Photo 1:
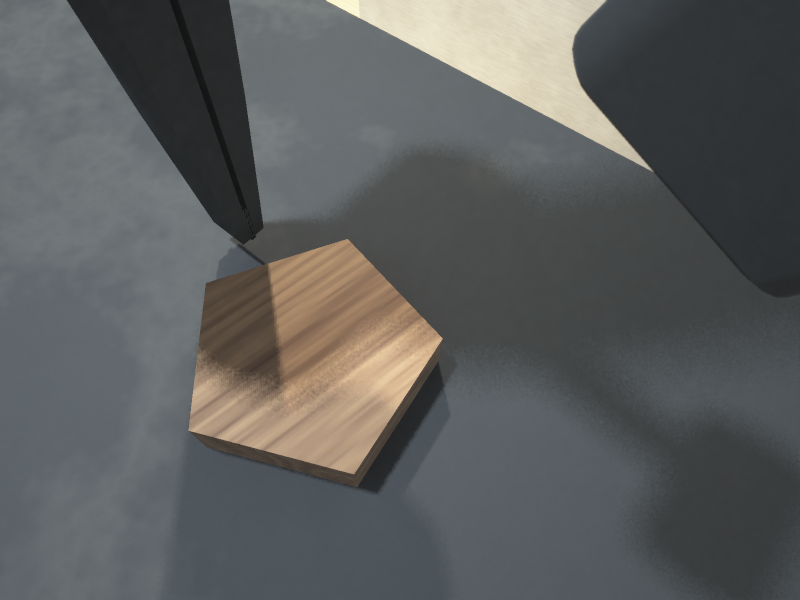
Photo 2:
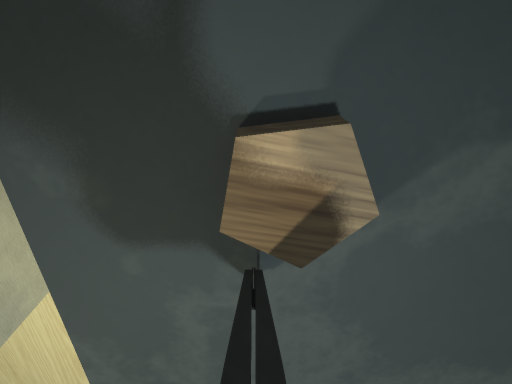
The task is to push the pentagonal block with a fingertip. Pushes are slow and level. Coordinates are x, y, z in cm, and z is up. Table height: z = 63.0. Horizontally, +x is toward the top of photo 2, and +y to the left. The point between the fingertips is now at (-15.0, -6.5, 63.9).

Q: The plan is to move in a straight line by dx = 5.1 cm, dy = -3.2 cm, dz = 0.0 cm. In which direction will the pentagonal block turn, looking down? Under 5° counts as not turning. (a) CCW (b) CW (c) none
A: a

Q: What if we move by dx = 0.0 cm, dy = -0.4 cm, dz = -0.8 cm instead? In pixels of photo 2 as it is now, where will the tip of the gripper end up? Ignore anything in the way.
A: (260, 268)
